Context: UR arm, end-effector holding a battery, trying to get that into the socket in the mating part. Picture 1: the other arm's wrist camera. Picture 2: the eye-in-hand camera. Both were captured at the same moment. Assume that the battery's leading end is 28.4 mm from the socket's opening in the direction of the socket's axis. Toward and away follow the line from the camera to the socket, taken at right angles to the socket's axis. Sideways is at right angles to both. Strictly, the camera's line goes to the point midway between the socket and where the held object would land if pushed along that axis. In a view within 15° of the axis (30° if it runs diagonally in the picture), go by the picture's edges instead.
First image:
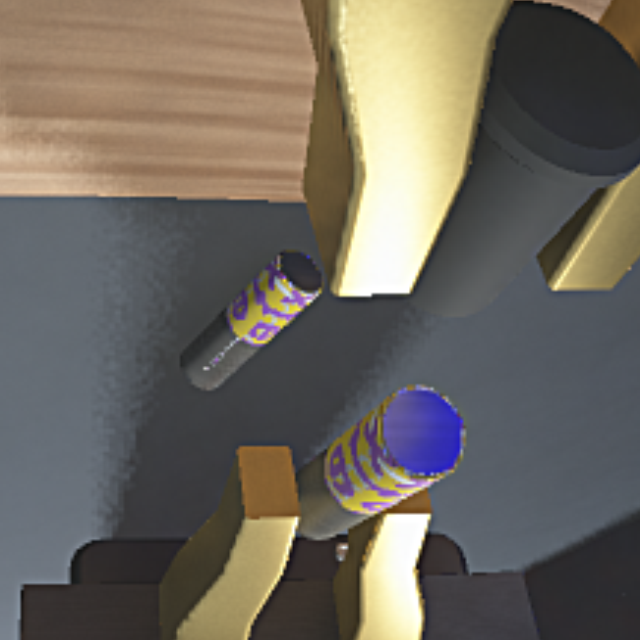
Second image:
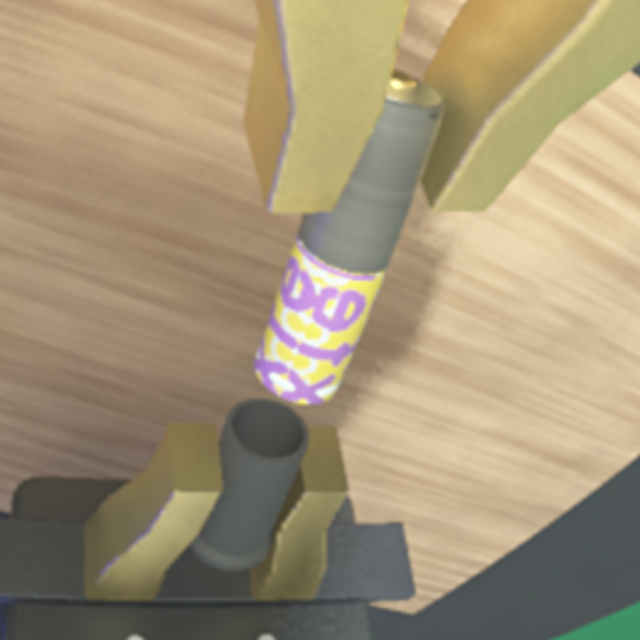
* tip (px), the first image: (423, 431)
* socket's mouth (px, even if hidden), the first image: (440, 252)
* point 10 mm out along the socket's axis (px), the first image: (414, 286)
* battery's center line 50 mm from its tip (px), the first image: (316, 503)
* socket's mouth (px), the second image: (268, 429)
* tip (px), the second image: (295, 374)
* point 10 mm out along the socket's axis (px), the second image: (280, 393)
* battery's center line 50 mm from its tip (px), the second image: (396, 83)
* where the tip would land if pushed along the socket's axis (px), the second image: (254, 486)
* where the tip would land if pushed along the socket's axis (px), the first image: (505, 361)
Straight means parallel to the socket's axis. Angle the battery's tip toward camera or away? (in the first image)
toward
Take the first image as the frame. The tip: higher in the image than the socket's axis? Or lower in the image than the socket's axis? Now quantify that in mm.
lower, 15 mm
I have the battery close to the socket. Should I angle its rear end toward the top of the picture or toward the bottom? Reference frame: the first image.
Bottom
